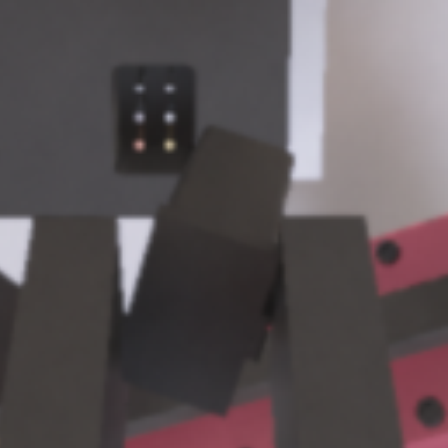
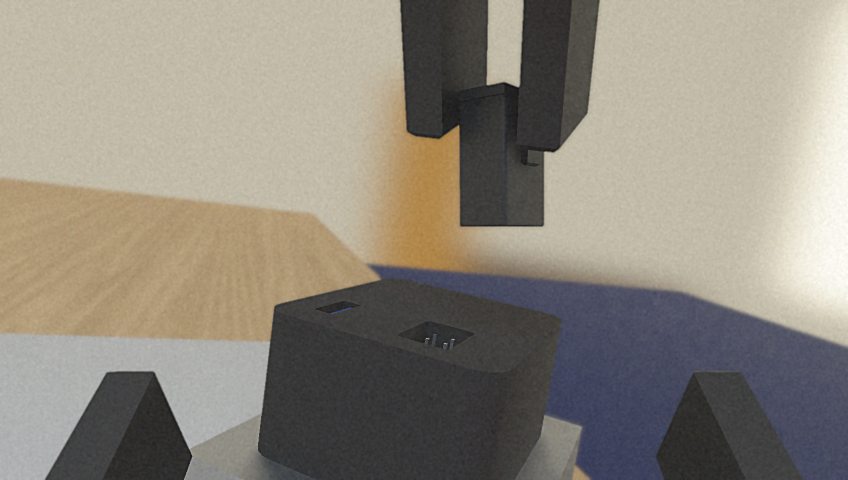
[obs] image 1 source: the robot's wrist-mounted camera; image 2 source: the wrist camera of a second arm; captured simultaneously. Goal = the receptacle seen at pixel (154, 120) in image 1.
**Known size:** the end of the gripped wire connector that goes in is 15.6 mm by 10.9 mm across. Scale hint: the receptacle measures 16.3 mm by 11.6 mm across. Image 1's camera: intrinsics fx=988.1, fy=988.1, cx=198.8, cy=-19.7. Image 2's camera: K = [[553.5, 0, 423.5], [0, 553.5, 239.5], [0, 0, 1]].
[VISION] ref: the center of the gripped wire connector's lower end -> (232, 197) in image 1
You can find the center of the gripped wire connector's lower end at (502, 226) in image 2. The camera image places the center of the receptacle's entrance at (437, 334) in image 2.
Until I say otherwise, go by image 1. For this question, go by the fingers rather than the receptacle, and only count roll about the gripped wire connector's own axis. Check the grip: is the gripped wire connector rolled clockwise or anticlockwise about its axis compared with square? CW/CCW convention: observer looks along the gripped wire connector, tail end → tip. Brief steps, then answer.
Across its tip, its midline runs from (187, 182) to (278, 213)
Square in the fingers, that would run from (185, 194) to (280, 201)
So it's rolled about 16° clockwise
Answer: Clockwise
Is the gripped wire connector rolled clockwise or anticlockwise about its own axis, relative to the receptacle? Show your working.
Across its tip, its midline runs from (187, 182) to (278, 213)
Matched to the receptacle, that would run from (185, 194) to (280, 201)
So it's rolled about 16° clockwise
Answer: Clockwise
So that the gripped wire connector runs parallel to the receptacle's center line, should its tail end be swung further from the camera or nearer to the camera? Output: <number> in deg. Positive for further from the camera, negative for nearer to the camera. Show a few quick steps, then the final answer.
Tip at (232, 197)
20 mm back along its center line: (202, 284)
If it were straight, that would be at (240, 292)
The difference has a component of 5.2 px nearer to the camera
At about 9.51 px/mm, that's 5.2 / 9.51 = 0.5 mm
Its tail end leans asin(0.5 / 20) = 1° that way, so its tip points further from the camera
Answer: 1
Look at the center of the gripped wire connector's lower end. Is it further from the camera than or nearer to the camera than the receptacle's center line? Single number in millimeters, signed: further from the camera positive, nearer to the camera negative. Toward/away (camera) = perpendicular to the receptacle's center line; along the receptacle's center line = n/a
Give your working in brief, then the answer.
Image 1: tip at (232, 197), receptacle at (154, 120)
Image 2: tip at (502, 226), receptacle at (437, 334)
Let g be the gap along the axis, d the offset away from image 1's camera, and s the offset to the right in image 1
s ≈ 10.0 mm
In image 1 it looks 7.7 mm out along the axis: 0.37 g + 0.93 d - 0.09 s = 7.7
In image 2 it looks 22.7 mm out along the axis: 0.96 g - 0.26 d - 0.1 s = 22.7
Solving: g = 24.5 mm, d = -0.5 mm
Answer: -0.5
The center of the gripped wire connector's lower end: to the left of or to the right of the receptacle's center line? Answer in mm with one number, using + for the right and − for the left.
10.0
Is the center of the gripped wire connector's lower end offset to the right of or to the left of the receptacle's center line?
Right
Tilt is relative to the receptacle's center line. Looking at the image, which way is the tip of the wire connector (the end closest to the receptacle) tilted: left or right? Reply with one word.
right
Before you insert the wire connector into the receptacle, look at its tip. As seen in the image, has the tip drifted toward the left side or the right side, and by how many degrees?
The right side, 10 degrees
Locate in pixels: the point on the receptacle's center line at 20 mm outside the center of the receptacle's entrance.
(146, 183)
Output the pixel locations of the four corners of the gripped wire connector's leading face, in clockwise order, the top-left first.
(205, 121), (298, 152), (258, 272), (169, 241)
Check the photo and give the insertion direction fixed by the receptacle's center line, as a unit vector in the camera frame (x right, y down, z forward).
[0.00, -0.23, 0.97]
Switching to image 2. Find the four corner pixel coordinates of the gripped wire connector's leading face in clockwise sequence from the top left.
(457, 227), (505, 226), (546, 226), (500, 227)
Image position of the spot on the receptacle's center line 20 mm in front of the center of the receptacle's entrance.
(452, 240)
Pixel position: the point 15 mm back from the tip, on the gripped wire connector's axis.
(502, 150)
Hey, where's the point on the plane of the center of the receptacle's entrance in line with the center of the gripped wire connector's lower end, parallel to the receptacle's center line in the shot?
(483, 346)
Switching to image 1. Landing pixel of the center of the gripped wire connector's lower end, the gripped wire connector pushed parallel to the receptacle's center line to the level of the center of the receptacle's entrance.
(226, 118)
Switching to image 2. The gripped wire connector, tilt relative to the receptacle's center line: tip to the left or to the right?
Right
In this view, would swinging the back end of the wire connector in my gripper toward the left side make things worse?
Yes
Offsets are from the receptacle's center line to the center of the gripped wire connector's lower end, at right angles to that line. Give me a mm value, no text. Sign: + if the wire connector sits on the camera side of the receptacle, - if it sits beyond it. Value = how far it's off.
2.9
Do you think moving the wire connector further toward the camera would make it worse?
Yes
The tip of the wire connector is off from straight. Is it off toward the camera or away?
toward
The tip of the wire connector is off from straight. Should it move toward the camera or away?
away
